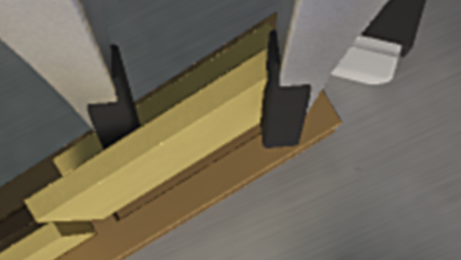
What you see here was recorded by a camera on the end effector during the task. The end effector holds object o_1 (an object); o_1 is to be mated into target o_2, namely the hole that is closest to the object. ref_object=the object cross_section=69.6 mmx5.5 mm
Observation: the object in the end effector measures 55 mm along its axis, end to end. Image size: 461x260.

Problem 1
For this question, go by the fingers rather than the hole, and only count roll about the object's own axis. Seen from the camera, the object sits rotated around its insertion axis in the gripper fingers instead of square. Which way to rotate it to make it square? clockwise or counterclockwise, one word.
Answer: clockwise
